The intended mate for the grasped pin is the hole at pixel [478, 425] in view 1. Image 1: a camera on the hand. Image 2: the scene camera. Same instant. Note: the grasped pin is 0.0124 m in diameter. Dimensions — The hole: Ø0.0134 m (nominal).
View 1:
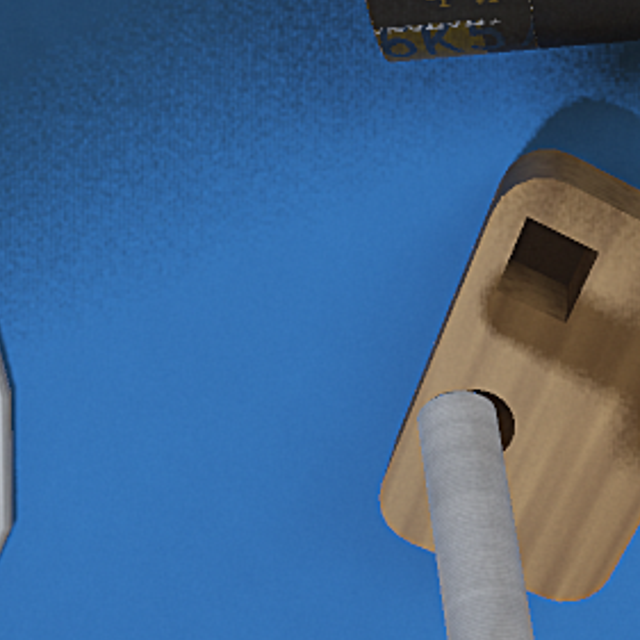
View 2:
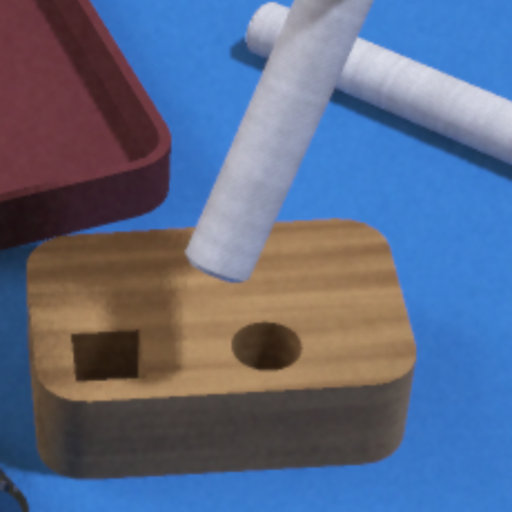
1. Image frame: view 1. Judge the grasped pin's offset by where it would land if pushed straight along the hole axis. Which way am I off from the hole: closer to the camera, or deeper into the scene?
Closer to the camera.
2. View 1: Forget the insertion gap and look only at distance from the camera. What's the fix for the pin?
Move it away from the camera.
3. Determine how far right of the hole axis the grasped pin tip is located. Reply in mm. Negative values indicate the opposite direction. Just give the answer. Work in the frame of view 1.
-4
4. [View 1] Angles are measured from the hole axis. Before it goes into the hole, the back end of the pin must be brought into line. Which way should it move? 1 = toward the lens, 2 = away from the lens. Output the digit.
1
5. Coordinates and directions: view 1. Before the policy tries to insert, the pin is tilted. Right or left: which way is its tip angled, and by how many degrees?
Left, 17 degrees
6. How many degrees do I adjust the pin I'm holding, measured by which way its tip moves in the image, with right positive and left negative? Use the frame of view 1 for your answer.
17°
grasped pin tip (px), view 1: (456, 411)
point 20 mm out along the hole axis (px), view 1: (469, 473)
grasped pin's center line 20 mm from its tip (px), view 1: (472, 520)
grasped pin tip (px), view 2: (215, 270)
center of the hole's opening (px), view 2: (266, 346)
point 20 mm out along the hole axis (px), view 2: (273, 268)
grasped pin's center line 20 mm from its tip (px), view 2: (260, 168)
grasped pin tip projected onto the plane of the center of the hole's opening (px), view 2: (208, 374)
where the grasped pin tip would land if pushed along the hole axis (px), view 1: (469, 352)
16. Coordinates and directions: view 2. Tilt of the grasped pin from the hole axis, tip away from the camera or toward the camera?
toward
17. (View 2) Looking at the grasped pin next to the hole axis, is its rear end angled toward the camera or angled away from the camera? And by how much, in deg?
away, 28°
